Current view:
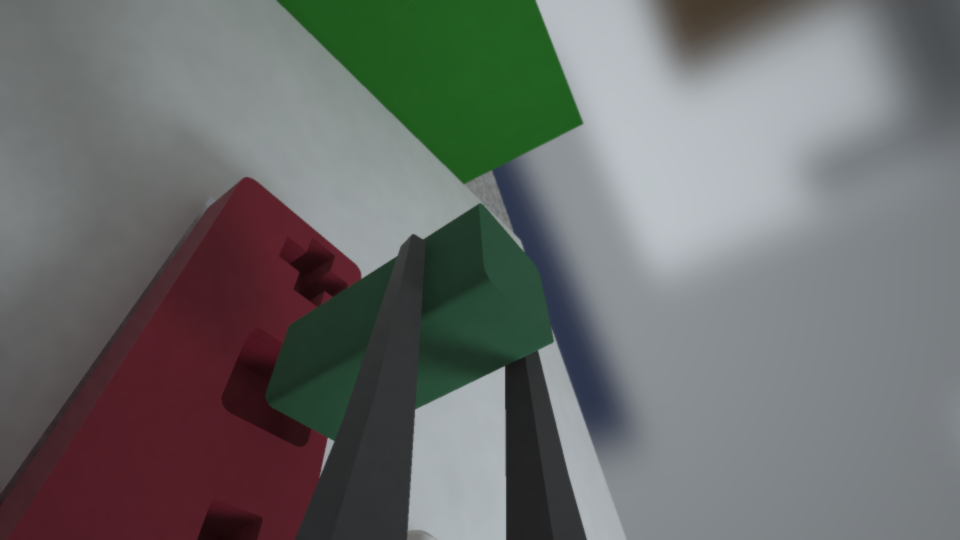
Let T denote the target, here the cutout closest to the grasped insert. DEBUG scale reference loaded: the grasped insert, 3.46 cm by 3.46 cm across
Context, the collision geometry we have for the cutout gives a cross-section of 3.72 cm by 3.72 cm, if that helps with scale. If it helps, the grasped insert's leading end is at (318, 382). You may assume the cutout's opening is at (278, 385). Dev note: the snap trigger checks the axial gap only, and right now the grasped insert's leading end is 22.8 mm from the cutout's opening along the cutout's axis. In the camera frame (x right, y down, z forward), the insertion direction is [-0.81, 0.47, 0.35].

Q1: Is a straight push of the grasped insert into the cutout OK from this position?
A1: No. Move the grasped insert 6.0 mm up in the image and 6.0 mm farther from the camera. Then guide it straight in.
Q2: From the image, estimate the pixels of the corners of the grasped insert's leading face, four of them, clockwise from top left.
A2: (291, 319), (360, 366), (346, 447), (262, 402)
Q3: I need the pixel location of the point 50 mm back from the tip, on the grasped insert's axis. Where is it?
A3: (428, 320)
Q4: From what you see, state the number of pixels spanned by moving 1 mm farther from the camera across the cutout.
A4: 2.1
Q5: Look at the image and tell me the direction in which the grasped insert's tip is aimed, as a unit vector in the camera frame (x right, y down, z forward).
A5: [-0.81, 0.47, 0.35]
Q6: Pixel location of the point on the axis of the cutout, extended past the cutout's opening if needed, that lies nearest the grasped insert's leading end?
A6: (320, 361)
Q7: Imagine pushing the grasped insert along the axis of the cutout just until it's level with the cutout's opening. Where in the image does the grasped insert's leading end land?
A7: (275, 406)
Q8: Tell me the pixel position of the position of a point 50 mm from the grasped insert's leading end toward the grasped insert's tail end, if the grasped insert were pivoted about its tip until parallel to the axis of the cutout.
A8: (428, 320)
